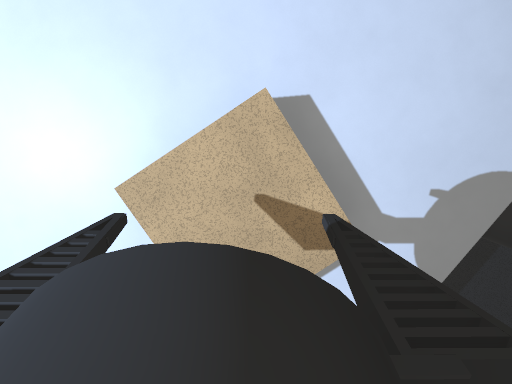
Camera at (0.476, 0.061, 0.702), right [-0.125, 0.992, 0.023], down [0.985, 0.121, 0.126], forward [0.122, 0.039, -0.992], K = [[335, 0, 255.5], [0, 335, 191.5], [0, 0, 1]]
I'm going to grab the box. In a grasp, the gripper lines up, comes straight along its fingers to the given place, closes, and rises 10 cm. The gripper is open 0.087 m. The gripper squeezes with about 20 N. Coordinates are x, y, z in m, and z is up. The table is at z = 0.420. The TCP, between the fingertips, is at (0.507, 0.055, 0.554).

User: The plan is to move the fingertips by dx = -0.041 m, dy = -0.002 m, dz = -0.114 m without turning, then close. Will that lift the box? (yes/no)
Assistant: no

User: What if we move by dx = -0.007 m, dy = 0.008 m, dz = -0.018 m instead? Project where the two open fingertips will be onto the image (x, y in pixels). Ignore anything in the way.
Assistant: (156, 198) and (331, 199)

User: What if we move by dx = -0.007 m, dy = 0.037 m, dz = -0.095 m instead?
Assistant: (226, 187) and (345, 188)

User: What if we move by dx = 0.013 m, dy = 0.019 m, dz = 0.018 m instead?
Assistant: (156, 264) and (374, 265)

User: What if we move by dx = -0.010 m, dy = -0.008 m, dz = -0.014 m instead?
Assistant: (122, 188) and (302, 190)
